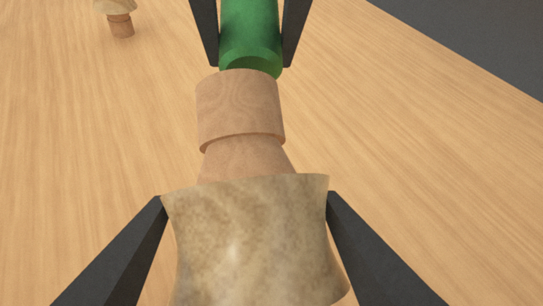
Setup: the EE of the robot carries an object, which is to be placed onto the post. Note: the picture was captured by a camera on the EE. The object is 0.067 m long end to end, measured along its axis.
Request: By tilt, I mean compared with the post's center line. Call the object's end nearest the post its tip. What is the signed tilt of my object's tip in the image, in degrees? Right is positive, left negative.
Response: -5.5°

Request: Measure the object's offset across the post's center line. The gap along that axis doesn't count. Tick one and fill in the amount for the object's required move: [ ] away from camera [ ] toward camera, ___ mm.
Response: Away from camera, 1 mm

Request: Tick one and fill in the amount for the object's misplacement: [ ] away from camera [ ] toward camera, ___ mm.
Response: Toward camera, 1 mm

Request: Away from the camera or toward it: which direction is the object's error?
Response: Toward the camera.

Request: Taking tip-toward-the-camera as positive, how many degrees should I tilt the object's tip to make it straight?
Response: -7.8 degrees

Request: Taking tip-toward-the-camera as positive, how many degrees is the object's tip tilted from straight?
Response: 7.8 degrees

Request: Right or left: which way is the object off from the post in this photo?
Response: It's off to the left.

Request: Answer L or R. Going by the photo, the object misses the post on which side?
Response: L
